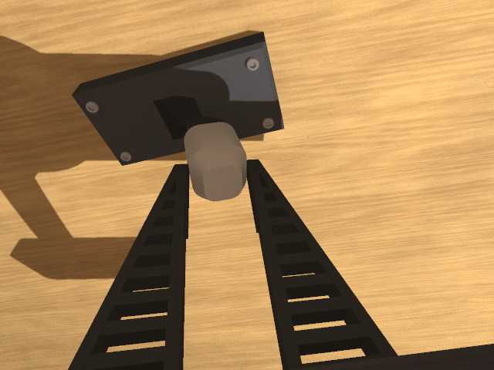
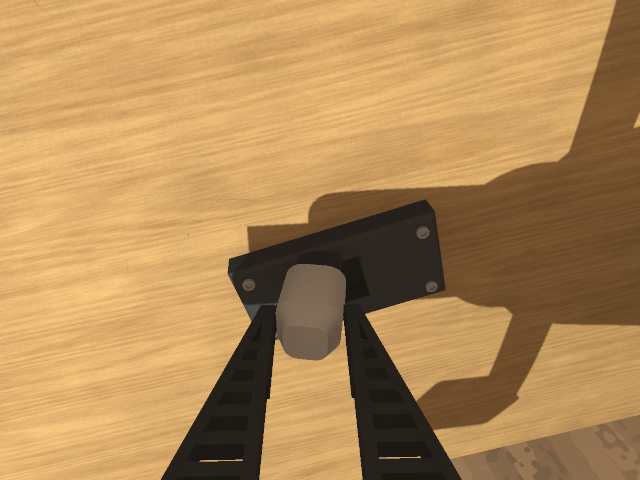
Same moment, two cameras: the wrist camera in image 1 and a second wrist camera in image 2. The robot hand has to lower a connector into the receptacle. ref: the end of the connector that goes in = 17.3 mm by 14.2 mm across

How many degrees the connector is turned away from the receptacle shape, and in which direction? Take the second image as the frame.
16° clockwise

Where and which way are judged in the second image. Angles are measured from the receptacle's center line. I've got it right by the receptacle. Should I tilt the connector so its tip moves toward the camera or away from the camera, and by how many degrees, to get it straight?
Tip away from the camera, 2°

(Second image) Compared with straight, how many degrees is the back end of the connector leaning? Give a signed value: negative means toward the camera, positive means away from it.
+2°

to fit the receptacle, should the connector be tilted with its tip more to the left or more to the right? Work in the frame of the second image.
left

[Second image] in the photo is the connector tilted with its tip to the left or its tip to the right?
right

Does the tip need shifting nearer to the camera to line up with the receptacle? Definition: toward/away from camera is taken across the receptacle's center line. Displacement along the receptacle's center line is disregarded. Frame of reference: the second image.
no

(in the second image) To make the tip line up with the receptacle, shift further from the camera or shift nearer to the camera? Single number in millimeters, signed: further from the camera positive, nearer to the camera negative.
9
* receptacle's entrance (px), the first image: [181, 117]
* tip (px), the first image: [206, 136]
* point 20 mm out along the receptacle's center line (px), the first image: [174, 149]
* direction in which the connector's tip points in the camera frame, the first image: [-0.27, -0.61, 0.75]
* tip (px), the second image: [319, 271]
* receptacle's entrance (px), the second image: [344, 282]
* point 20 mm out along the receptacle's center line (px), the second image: [355, 321]
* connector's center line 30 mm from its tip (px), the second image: [305, 342]
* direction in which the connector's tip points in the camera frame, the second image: [0.13, -0.59, 0.80]
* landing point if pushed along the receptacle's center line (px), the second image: [318, 267]
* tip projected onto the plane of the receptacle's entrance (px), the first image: [207, 132]

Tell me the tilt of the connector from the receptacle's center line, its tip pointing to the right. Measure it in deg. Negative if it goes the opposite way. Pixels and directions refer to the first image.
-13

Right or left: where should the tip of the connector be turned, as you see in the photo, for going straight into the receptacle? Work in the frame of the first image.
right

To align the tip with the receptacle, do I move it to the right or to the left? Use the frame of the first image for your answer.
left

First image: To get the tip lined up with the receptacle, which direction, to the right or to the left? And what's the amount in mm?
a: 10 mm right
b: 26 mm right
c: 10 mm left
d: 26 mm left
c
